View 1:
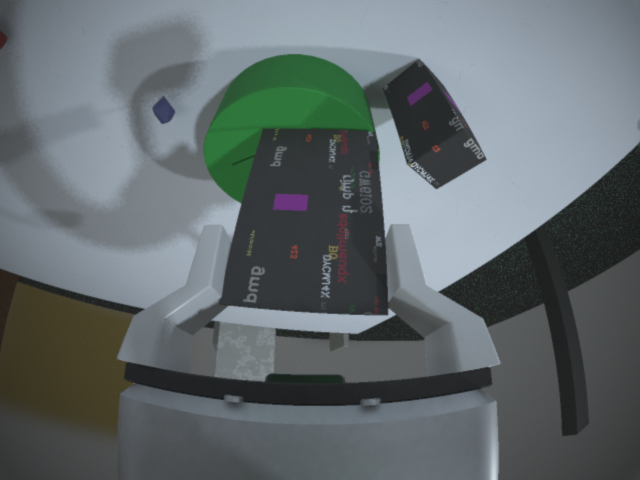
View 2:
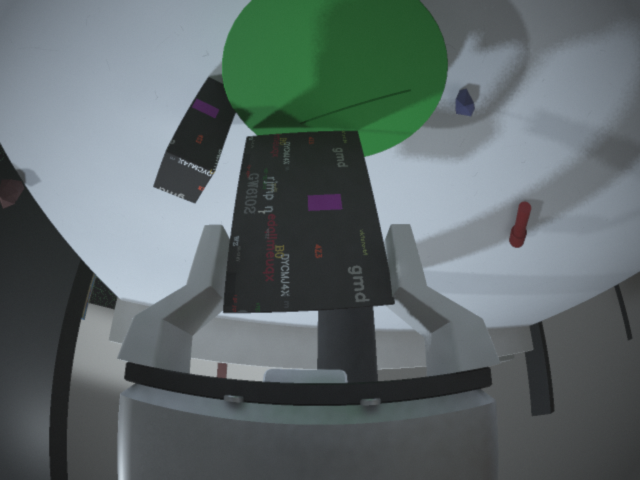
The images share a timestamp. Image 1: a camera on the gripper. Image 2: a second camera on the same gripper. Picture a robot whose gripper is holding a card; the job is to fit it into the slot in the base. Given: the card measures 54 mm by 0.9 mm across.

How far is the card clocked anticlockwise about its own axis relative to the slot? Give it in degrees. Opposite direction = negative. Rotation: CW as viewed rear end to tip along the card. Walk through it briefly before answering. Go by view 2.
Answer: Across its tip, its midline runs from (249, 136) to (354, 130)
Matched to the slot, that would run from (256, 151) to (352, 114)
So it's rolled about 23° clockwise
So: -23

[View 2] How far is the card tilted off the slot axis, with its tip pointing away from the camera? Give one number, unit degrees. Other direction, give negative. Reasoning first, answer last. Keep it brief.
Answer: If it were straight, the card would be seen about 38° from end-on
It's seen about 37° from end-on
Its rear end leans 38 - 37 = 1° nearer to the camera, so its tip points further from the camera
So: 1

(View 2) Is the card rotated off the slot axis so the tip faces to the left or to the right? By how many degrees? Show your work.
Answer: Tip at (301, 132)
50 mm back along its center line: (304, 215)
If it were straight, that would be at (296, 216)
The difference has a component of 8.2 px to the right
At about 2.71 px/mm, that's 8.2 / 2.71 = 3.0 mm
Its rear end leans asin(3.0 / 50) = 3° that way, so its tip points to the left
So: left, 3°

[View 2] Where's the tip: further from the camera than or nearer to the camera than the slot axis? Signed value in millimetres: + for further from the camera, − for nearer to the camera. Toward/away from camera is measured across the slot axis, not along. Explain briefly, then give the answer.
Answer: View 2: tip at (301, 132), slot at (353, 105)
View 1: tip at (318, 129), slot at (272, 148)
Let g be the gap along the axis, d the offset away from view 2's camera, and s the offset to the right in view 2
s ≈ -24.7 mm
In view 2 it looks 8.7 mm out along the axis: 0.54 g + 0.83 d + 0.14 s = 8.7
In view 1 it looks -12.8 mm out along the axis: 0.67 g - 0.72 d + 0.22 s = -12.8
Solving: g = 2.8 mm, d = 12.8 mm
So: 12.8
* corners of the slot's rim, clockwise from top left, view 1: (232, 163), (318, 131), (319, 133), (233, 165)
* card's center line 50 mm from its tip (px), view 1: (310, 215)
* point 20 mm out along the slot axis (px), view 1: (268, 176)
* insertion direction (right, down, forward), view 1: [0.00, -0.86, 0.51]
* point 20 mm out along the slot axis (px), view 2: (358, 131)
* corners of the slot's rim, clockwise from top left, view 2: (301, 122), (408, 89), (408, 91), (302, 123)
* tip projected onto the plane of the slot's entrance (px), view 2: (302, 129)
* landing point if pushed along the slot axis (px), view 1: (318, 126)

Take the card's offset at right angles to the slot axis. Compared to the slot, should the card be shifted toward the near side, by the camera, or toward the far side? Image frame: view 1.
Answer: Toward the far side, 17.3 mm.

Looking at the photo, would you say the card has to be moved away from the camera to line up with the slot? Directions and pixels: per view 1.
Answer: Yes
